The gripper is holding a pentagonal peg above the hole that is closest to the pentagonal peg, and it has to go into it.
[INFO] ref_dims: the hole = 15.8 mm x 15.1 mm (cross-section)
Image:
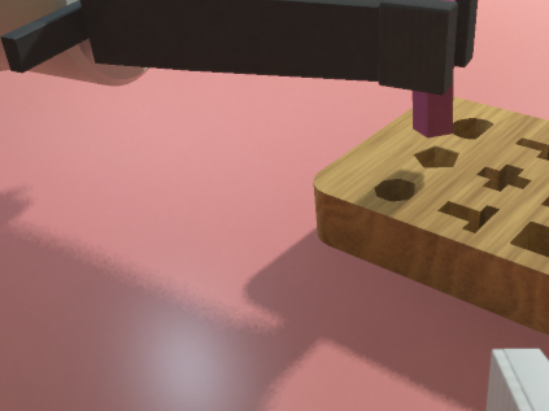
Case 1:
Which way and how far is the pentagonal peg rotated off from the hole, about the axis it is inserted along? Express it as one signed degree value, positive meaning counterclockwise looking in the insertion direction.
+13°
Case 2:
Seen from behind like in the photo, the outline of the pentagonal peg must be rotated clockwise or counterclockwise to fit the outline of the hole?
clockwise
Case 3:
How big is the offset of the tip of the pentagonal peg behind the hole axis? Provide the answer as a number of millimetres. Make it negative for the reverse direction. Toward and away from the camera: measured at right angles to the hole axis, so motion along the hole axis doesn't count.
0.9
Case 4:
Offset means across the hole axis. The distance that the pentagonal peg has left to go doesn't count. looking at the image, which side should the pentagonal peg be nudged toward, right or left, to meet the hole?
right
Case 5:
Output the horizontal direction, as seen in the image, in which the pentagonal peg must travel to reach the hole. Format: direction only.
right
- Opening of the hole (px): (436, 157)
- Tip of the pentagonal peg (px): (434, 128)
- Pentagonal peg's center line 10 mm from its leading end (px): (434, 101)
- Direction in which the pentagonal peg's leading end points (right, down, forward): [0.09, 0.78, 0.62]
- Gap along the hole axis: 10.7 mm
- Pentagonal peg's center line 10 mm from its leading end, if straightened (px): (435, 101)
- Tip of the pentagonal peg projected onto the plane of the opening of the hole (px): (433, 156)
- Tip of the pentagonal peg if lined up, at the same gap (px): (438, 129)
